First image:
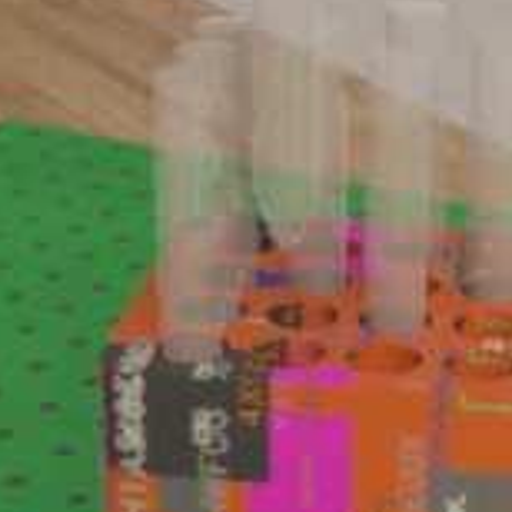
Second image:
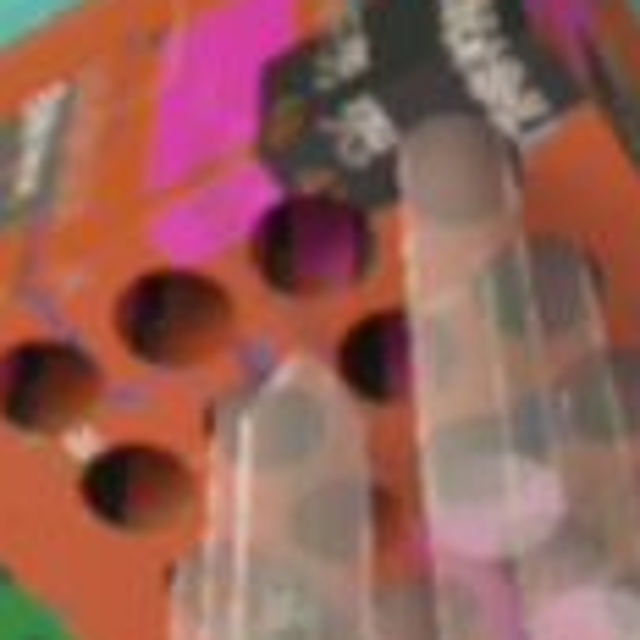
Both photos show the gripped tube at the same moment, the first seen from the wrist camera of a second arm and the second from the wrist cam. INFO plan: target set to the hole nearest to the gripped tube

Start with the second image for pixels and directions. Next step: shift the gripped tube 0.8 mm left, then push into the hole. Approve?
No. That move goes the wrong way. Shift the gripped tube 0.8 mm right. Then push it straight in.

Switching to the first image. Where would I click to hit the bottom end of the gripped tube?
[287, 247]

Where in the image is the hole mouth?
[287, 352]

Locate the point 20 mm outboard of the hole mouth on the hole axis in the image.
[285, 236]

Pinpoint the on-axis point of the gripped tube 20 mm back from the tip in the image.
[286, 127]

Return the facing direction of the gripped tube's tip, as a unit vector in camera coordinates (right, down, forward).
[0.02, 0.96, 0.28]

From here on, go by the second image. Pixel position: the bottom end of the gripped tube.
[303, 362]

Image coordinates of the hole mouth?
[312, 247]

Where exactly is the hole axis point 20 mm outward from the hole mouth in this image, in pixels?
[312, 377]

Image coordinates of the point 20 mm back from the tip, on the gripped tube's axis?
[303, 517]

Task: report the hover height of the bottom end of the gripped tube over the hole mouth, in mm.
18.5

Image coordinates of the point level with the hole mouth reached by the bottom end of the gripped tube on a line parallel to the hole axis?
[303, 243]

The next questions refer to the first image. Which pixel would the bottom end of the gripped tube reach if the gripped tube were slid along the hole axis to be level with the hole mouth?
[289, 354]

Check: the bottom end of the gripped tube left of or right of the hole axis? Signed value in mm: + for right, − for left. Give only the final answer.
+0.3

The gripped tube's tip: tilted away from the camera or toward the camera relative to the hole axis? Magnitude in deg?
0.0°
